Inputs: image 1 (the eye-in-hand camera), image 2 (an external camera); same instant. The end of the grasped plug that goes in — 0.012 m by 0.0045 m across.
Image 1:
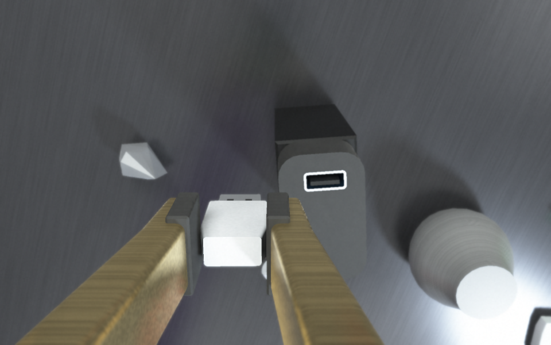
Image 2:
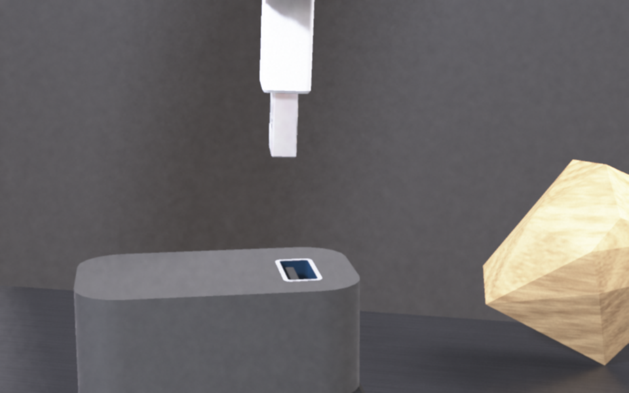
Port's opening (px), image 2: [298, 269]
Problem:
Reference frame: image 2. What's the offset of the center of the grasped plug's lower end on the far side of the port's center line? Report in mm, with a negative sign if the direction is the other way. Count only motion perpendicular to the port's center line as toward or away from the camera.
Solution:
26.7
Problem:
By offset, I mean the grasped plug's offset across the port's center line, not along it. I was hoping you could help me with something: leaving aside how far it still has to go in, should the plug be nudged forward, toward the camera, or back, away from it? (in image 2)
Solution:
forward
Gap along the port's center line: 15.6 mm
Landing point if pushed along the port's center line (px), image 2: [282, 232]
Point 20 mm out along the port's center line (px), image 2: [297, 152]
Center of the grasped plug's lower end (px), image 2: [282, 151]
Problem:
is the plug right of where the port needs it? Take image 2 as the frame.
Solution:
no
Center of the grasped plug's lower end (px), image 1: [240, 201]
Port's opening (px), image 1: [325, 181]
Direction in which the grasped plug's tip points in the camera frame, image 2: [-0.04, 0.98, 0.21]
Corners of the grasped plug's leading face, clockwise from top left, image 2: [268, 145], [292, 146], [296, 158], [271, 157]
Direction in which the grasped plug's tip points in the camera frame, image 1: [-0.02, -0.26, 0.97]
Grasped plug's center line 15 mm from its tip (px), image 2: [285, 71]
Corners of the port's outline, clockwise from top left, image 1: [305, 175], [343, 172], [344, 186], [306, 189]
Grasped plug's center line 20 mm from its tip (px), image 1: [236, 225]
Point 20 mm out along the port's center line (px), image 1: [332, 202]
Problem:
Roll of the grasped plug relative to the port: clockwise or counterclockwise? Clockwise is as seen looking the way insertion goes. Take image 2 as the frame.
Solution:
Clockwise
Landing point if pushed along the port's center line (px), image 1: [243, 184]
